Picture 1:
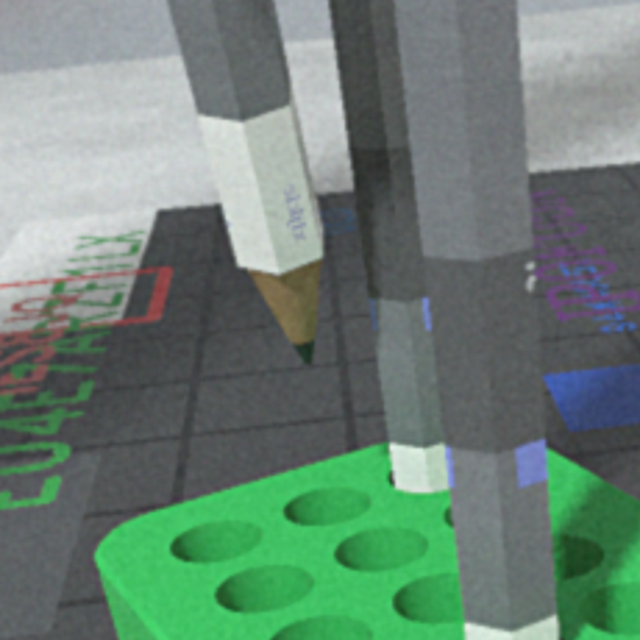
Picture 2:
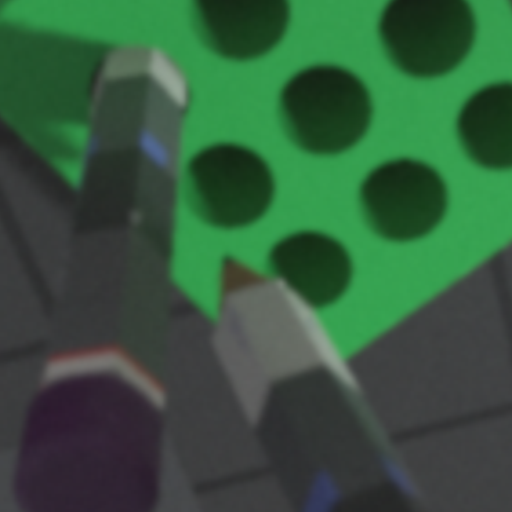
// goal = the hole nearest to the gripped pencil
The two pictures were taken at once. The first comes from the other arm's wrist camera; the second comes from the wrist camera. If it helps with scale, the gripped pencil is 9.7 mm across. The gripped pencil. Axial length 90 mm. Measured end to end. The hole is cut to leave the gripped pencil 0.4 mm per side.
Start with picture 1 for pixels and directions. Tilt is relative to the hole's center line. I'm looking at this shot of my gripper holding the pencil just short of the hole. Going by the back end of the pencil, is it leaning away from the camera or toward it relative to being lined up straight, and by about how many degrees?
Toward the camera, 14.1°

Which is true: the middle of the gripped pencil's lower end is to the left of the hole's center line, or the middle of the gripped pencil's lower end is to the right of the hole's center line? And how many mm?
right, 0.6 mm

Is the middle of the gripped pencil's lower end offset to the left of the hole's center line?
no
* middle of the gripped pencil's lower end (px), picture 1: [308, 362]
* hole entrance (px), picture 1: [327, 506]
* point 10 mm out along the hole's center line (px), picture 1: [313, 424]
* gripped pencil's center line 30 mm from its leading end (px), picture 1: [240, 79]
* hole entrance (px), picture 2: [228, 186]
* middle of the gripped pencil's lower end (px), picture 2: [226, 259]
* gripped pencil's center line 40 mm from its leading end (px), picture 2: [351, 491]
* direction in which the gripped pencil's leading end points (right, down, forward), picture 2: [-0.35, -0.56, 0.75]
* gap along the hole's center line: 17.2 mm
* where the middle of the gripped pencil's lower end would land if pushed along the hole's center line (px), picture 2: [227, 181]
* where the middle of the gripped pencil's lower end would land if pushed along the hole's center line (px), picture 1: [333, 505]
